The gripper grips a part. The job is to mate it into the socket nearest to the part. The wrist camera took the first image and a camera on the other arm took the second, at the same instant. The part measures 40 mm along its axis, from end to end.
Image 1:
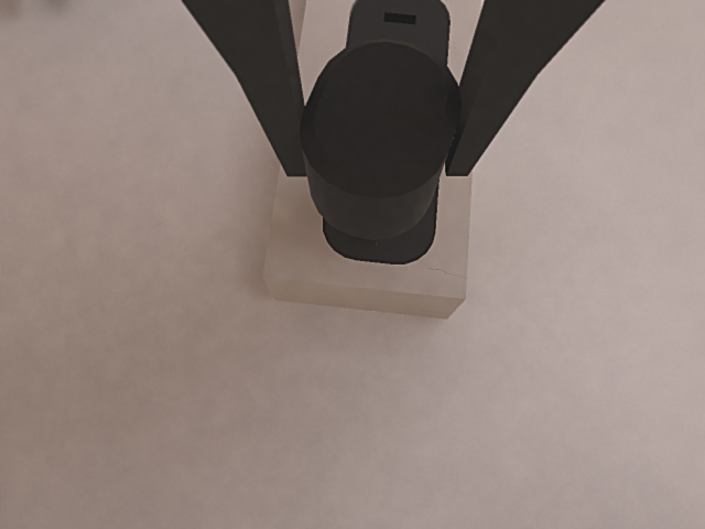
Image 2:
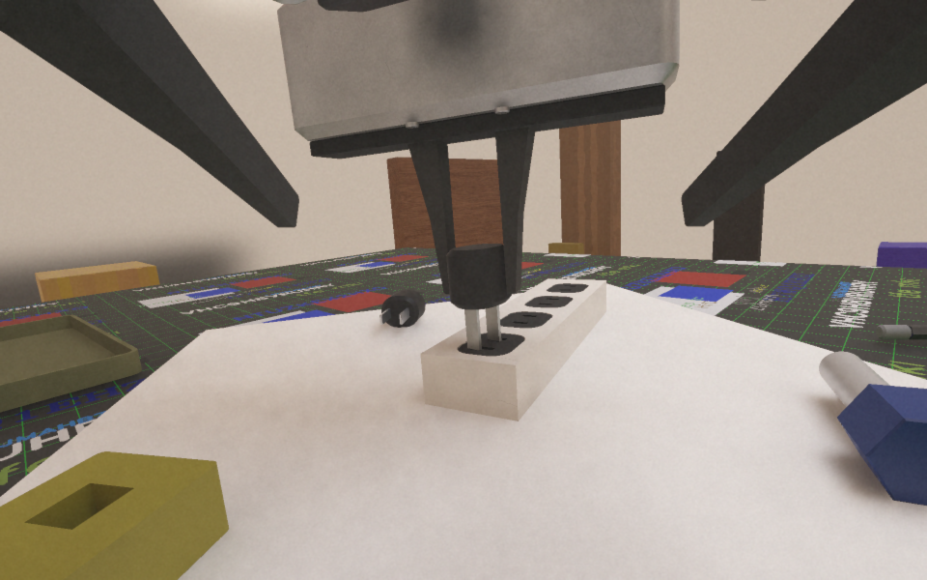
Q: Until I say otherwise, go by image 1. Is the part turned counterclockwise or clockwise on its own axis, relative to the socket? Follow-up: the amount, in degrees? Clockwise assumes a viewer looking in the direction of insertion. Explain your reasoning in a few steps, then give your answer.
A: Across its lower end, its midline runs from [358, 205] to [387, 215]
Matched to the socket, that would run from [358, 209] to [388, 212]
So it's rolled about 14° clockwise
Final answer: Clockwise, 14°
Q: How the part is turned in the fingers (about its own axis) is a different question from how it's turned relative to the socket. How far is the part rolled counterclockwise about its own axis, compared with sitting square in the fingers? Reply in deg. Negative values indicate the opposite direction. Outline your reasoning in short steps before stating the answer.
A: Across its lower end, its midline runs from [358, 205] to [387, 215]
Square in the fingers, that would run from [357, 210] to [388, 210]
So it's rolled about 20° clockwise
Final answer: -20
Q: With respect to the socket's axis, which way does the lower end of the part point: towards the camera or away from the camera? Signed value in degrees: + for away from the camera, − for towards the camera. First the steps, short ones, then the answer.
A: If it were straight, the part would be seen about 22° from end-on
It's seen about 21° from end-on
Its upper end leans 22 - 21 = 1° towards the camera, so its lower end points away from the camera
Final answer: 1
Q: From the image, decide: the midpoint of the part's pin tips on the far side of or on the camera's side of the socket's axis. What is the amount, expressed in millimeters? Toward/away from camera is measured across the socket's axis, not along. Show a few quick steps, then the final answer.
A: Image 1: lower end at [373, 210], socket at [382, 196]
Image 2: lower end at [484, 345], socket at [491, 343]
Let g be the gap along the axis, d the offset away from image 1's camera, and s the offset to the right in image 1
s ≈ -1.4 mm
In image 1 it looks -3.2 mm out along the axis: 0.39 g + 0.92 d + 0.01 s = -3.2
In image 2 it looks -0.6 mm out along the axis: 0.95 g + 0.28 d - 0.15 s = -0.6
Solving: g = 0.2 mm, d = -3.5 mm
Final answer: Camera's side, 3.5 mm
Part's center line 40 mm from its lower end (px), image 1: [381, 107]
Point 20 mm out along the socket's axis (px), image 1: [388, 151]
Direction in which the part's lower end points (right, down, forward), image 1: [0.01, 0.29, 0.96]
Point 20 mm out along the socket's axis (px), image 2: [489, 296]
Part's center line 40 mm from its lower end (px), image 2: [477, 247]
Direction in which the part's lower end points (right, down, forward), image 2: [0.08, 0.98, 0.19]
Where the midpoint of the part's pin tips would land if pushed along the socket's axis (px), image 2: [484, 345]
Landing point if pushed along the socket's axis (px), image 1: [373, 211]
